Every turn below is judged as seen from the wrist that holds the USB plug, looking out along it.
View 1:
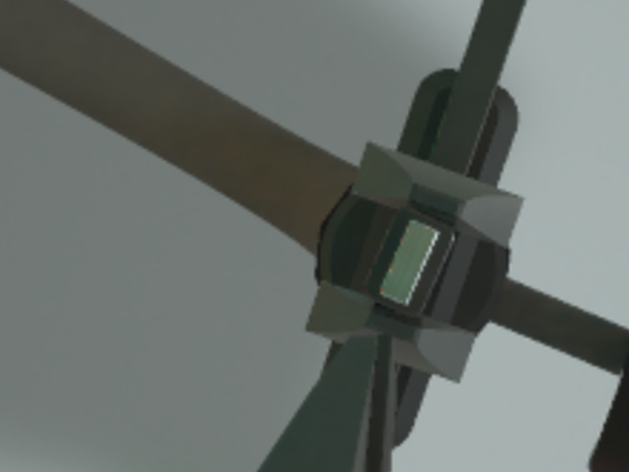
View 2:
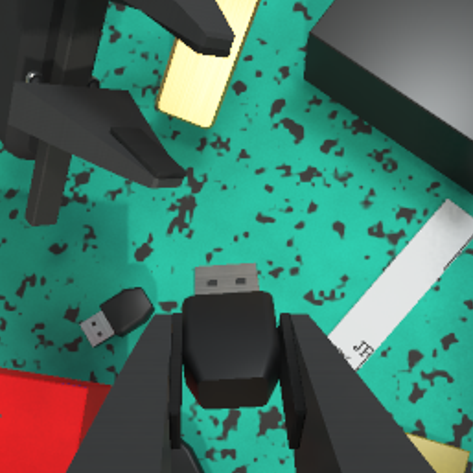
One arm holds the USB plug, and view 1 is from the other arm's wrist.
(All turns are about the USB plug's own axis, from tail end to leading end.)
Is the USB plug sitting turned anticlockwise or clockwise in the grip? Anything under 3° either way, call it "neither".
Anticlockwise
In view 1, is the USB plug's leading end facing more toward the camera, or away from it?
Toward
